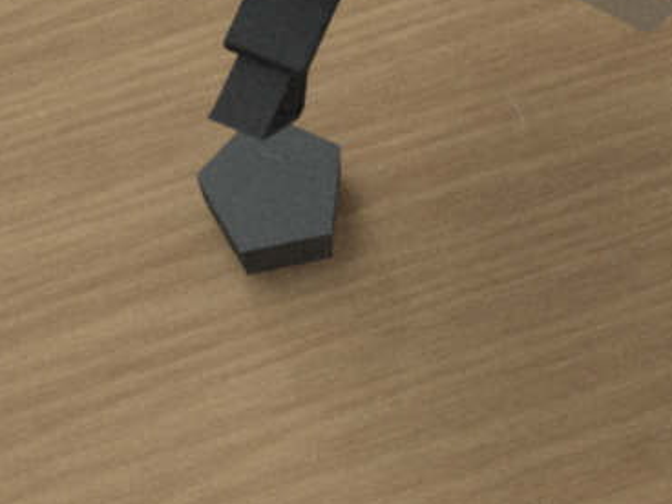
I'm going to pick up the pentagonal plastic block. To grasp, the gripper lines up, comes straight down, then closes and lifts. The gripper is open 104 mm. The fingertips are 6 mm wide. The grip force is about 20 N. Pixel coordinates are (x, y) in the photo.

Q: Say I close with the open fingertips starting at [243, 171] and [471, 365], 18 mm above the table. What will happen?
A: A finger hits the pentagonal plastic block on the way in.
